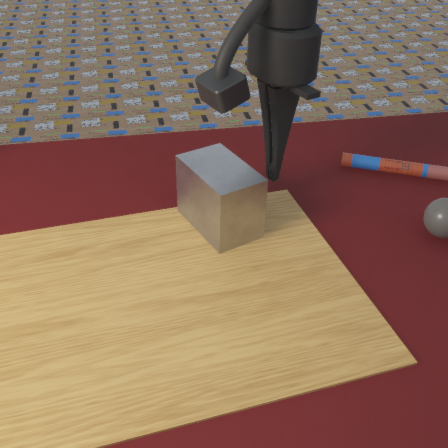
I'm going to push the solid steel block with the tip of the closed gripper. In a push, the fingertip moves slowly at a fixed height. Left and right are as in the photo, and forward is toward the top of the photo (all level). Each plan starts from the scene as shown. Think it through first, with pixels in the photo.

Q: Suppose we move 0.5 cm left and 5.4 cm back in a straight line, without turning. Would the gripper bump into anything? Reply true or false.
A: Path of the gripper's tip: (272, 178) to (270, 206)
Height above the table: 2.4 cm to 2.4 cm
Nothing is in the way.
Answer: false

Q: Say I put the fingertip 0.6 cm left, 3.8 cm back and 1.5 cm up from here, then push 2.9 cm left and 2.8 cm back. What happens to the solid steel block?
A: Center of mass: (219, 196)
Path: (270, 185) to (242, 200)
Looking along the push, its line passes 2.6 cm left of the center of mass.
Pushing on the left turns it clockwise.
Answer: It slides, and turns clockwise by about 20° (seen from above).

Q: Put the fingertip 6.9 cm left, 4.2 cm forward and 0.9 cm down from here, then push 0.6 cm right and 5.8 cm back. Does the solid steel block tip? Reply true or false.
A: Center of mass: (219, 196)
Path: (209, 165) to (214, 192)
The push is 1.5 cm up, and the edge of the base is 4.8 cm past the center of mass.
Tipping takes table friction over about 3.2, and most tables have less.
Answer: false

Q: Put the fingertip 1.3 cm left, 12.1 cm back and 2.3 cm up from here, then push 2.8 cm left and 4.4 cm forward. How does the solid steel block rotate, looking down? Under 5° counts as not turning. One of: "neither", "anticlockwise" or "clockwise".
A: Center of mass: (219, 196)
Path: (269, 227) to (236, 199)
The line of the push goes through the center of mass.
That leaves almost no lever to turn it.
Answer: neither

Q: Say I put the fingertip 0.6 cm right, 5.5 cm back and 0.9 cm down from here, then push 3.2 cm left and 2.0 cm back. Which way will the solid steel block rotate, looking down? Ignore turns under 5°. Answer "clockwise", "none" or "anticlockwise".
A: Center of mass: (219, 196)
Path: (280, 214) to (250, 225)
Looking along the push, its line passes 3.6 cm left of the center of mass.
Pushing on the left turns it clockwise.
Answer: clockwise
